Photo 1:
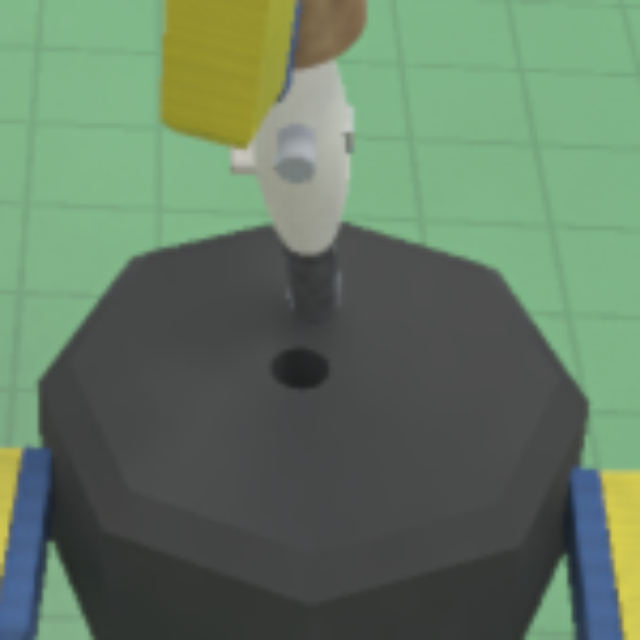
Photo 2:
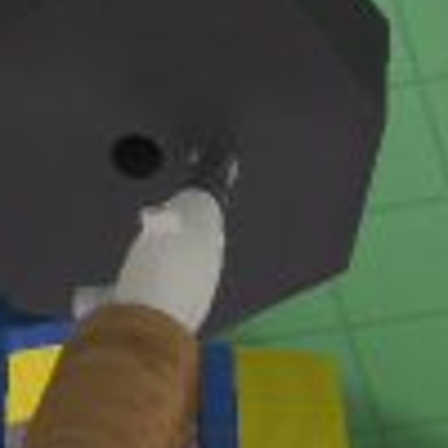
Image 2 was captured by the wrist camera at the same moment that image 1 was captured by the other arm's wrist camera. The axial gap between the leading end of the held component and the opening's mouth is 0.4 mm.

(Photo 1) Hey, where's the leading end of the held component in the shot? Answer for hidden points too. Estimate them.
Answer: x=315, y=306
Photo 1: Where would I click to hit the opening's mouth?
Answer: x=300, y=368
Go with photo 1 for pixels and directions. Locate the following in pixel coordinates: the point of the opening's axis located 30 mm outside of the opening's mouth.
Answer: x=316, y=9
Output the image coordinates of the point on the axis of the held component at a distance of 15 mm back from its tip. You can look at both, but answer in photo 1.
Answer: x=301, y=155
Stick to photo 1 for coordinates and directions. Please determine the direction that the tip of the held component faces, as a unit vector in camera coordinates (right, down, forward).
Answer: [0.09, 0.73, 0.68]
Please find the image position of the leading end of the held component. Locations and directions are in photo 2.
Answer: x=215, y=160
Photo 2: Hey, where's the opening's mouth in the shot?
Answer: x=136, y=157
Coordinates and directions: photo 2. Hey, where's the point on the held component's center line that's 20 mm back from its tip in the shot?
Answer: x=158, y=305
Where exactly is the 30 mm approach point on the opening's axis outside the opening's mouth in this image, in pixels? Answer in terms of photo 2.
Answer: x=93, y=415
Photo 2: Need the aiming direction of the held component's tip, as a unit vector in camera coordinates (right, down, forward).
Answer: [0.29, -0.42, 0.86]
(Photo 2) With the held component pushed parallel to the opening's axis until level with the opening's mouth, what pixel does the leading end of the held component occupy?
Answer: x=216, y=157
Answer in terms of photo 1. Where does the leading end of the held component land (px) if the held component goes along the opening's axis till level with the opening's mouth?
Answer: x=315, y=310
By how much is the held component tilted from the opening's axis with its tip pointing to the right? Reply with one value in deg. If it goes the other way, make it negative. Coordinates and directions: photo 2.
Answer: 8
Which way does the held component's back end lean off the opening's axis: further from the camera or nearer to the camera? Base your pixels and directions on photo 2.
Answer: Nearer
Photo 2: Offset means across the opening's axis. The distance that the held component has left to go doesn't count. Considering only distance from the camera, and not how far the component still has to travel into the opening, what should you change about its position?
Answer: Move it farther from the camera
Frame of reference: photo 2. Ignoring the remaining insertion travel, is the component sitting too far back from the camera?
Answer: No.
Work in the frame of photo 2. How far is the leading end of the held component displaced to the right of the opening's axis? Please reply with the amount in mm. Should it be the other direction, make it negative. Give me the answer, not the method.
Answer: 6.0
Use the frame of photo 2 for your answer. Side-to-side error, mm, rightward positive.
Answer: 6.0 mm
